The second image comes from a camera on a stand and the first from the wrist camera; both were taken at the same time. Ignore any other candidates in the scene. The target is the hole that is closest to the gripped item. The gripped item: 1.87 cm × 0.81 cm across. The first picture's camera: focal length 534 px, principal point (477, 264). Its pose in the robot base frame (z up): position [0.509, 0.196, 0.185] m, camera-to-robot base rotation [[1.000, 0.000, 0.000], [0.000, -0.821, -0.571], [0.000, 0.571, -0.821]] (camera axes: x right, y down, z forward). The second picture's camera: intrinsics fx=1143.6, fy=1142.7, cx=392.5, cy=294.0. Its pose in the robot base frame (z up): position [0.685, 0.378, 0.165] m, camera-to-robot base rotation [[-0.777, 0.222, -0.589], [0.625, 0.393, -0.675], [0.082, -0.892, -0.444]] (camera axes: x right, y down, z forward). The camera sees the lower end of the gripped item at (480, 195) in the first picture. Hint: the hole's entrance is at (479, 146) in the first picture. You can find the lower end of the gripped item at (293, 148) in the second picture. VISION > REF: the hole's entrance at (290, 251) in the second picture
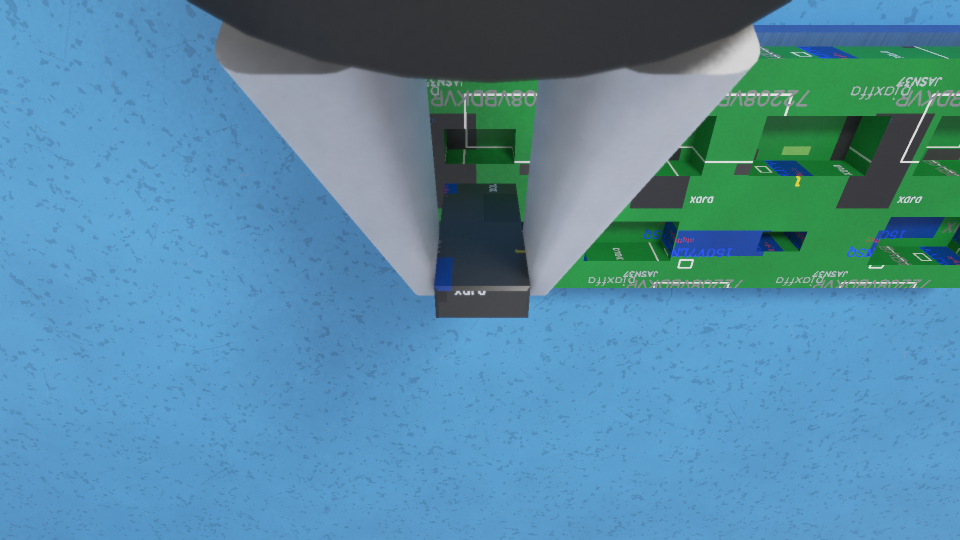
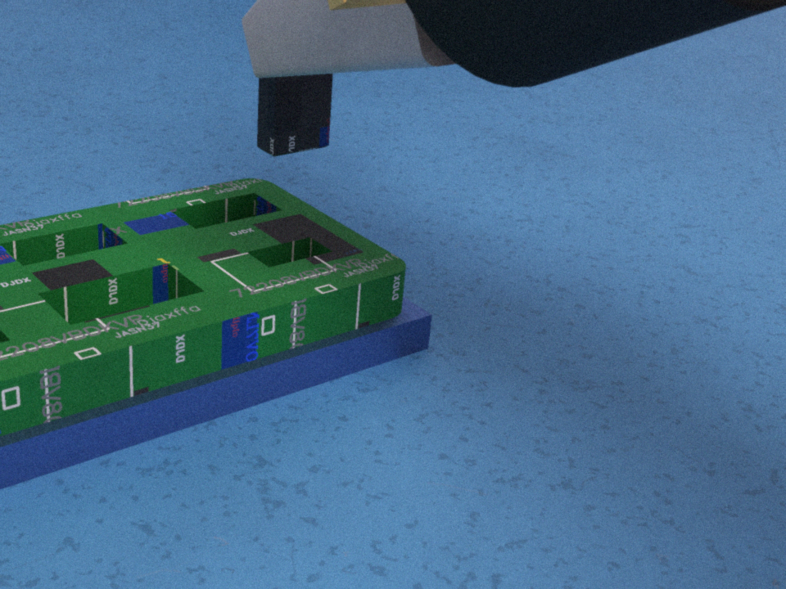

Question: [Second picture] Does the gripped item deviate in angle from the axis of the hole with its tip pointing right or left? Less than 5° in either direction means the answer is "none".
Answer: none

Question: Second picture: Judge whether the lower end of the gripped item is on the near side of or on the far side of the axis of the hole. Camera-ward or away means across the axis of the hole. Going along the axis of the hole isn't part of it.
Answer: Far side

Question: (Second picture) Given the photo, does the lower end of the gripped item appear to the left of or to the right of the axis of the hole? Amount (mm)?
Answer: 0 mm
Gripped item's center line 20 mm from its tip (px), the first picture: (480, 235)
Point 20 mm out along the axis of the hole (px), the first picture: (479, 174)
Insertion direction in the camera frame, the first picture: [0.00, -0.57, 0.82]
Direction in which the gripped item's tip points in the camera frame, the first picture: [-0.01, -0.57, 0.82]
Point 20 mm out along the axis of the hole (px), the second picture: (293, 187)
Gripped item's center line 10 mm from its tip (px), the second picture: (294, 113)
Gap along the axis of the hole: 32 mm
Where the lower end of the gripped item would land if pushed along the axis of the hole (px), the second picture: (288, 250)
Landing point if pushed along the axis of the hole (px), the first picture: (479, 149)
